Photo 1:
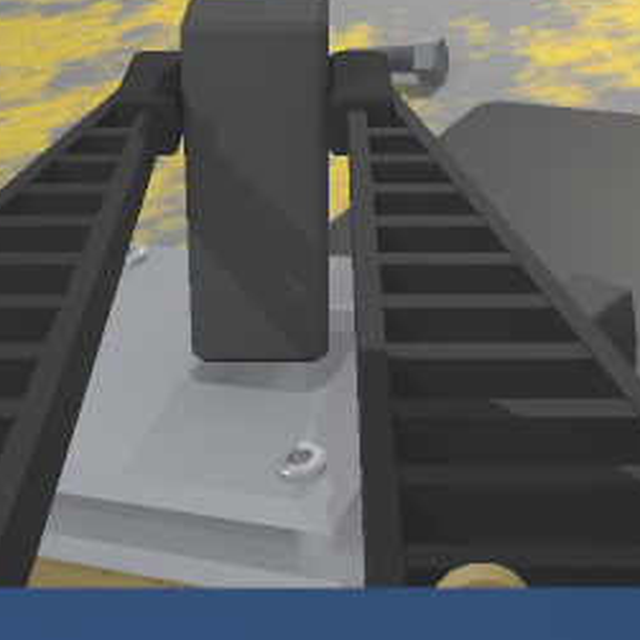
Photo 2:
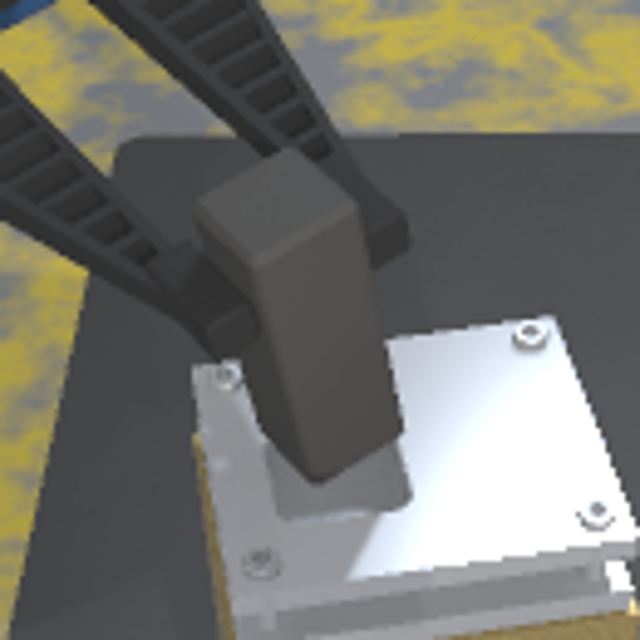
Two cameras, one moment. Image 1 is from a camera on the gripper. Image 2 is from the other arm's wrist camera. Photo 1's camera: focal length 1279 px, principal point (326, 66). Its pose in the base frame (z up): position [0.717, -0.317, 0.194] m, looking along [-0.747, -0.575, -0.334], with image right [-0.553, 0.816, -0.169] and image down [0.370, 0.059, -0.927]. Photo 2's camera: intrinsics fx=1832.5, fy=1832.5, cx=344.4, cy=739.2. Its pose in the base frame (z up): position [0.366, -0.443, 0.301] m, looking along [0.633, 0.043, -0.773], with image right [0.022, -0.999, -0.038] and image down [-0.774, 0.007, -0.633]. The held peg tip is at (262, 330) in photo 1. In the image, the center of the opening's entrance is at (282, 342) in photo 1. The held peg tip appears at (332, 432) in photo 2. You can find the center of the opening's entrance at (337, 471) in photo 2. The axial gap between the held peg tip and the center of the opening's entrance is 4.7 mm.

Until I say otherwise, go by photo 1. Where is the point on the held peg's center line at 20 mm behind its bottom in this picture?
(260, 204)

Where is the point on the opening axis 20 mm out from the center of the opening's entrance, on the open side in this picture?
(256, 222)

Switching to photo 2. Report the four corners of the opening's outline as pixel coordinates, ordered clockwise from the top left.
(264, 437), (388, 420), (412, 505), (282, 524)

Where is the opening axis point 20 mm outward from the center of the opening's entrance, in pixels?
(331, 376)

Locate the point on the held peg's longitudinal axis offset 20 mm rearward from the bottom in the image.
(310, 346)

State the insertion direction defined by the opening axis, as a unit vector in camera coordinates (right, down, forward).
[0.04, 0.63, 0.77]

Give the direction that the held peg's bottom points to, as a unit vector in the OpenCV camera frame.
[0.17, 0.54, 0.82]

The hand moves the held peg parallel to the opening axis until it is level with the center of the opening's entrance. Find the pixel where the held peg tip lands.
(333, 454)

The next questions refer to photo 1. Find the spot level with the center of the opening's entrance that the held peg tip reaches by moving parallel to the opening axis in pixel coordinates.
(268, 358)

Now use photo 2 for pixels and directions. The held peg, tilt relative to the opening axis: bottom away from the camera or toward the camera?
Away

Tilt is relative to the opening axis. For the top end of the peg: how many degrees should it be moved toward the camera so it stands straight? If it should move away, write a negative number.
-5°

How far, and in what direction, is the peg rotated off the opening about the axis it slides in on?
23 degrees counterclockwise

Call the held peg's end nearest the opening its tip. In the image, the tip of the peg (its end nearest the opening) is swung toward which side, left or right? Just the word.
right

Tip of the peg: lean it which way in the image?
Left

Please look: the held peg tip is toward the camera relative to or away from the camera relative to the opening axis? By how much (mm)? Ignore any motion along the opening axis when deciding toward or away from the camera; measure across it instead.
Away, 4.2 mm

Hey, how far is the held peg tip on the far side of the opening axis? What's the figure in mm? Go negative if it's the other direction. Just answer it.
4.2
